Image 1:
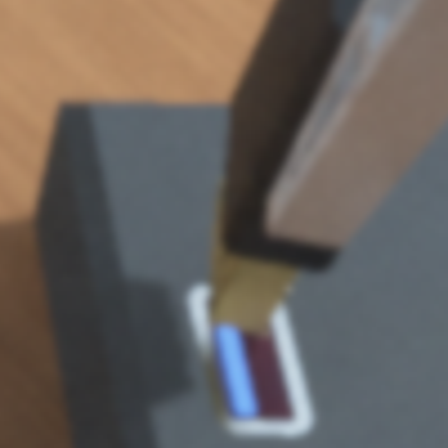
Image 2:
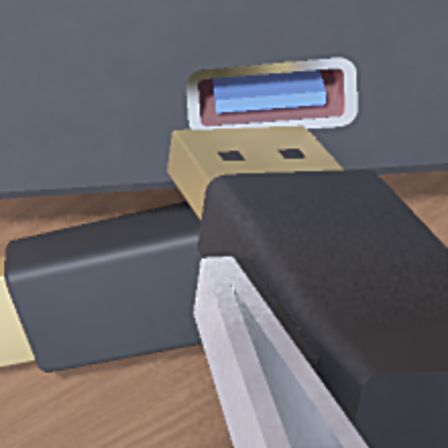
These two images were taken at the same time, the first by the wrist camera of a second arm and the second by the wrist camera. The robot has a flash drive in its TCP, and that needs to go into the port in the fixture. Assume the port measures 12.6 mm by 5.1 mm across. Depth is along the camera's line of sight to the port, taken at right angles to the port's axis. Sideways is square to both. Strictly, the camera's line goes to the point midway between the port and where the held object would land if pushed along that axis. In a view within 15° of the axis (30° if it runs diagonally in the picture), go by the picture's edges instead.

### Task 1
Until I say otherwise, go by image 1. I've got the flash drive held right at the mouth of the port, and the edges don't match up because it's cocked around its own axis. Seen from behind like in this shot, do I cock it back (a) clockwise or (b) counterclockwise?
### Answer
b

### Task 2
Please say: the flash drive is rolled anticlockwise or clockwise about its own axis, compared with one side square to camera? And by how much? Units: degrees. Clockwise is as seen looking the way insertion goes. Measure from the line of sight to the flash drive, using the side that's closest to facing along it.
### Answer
anticlockwise, 18.8 degrees

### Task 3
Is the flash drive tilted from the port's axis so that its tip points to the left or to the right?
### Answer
left

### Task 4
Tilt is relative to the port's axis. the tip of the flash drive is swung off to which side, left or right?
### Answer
left

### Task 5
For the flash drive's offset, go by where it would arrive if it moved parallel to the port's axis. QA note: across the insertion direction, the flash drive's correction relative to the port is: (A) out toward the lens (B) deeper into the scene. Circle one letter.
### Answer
A

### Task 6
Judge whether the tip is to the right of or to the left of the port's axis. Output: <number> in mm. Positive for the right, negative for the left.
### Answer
-2.7

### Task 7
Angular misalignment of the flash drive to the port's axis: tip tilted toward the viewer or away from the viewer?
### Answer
away

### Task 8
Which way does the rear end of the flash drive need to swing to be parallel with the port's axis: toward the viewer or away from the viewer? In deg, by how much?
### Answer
away, 14.1 degrees
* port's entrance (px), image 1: (249,358)
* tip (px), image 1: (240,261)
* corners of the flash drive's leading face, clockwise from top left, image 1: (216,187), (274,198), (265,336), (204,325)
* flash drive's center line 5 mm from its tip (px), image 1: (256,229)
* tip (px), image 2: (234,148)
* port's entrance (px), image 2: (270,97)
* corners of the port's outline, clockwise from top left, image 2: (197,79), (343,67), (345,116), (200,127)
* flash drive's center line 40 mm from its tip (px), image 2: (443,410)
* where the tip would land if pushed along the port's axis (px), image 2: (229,114)
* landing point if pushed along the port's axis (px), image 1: (222,321)
